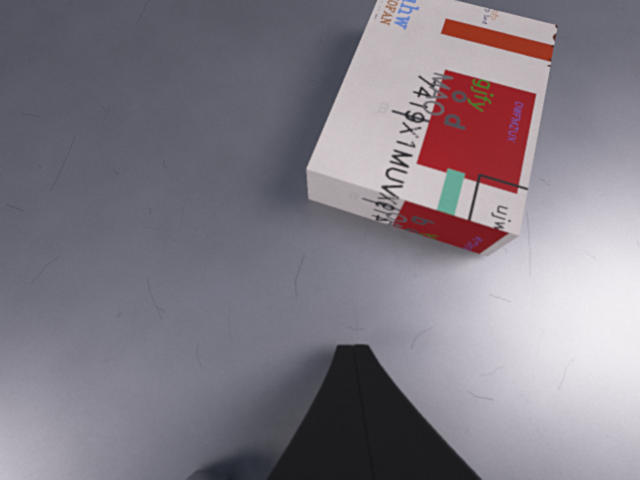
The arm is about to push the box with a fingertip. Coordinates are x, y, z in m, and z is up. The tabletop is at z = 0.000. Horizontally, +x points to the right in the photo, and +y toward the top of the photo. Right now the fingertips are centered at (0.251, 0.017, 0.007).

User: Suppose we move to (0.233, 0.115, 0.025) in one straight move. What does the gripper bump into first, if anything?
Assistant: The box

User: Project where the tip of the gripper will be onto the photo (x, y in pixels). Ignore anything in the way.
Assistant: (300, 60)

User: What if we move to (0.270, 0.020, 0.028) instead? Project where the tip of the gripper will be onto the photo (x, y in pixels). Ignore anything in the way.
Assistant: (432, 332)
